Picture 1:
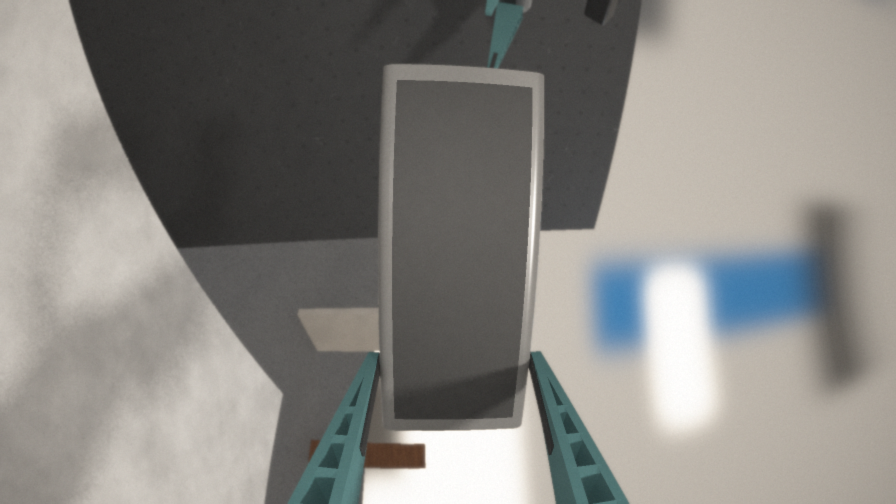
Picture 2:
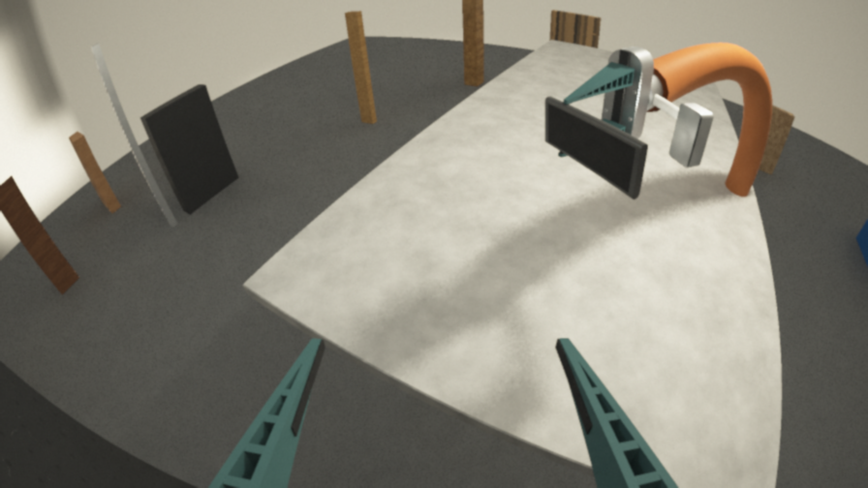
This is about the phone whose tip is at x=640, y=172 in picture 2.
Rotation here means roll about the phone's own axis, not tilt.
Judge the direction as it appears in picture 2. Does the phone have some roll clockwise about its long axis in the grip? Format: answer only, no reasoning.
no
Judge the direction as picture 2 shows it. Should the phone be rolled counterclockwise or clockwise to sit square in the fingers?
clockwise
